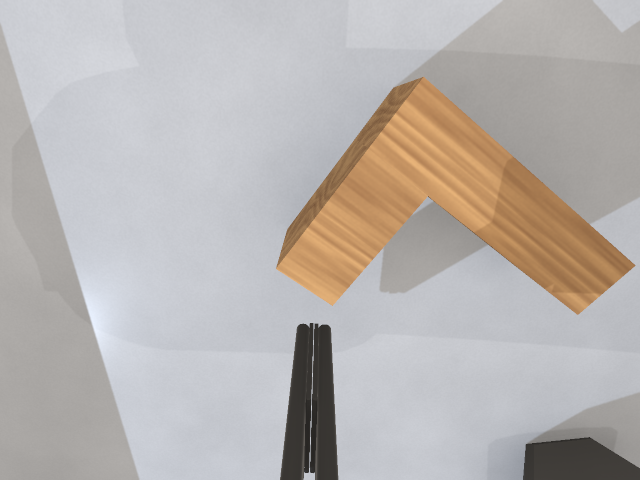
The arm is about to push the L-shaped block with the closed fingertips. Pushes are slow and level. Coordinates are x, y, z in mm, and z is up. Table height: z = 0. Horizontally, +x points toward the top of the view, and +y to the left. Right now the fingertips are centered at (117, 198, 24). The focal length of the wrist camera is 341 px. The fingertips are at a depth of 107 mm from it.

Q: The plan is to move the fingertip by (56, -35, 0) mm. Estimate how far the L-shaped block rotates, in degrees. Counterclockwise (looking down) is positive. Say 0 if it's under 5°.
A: -26
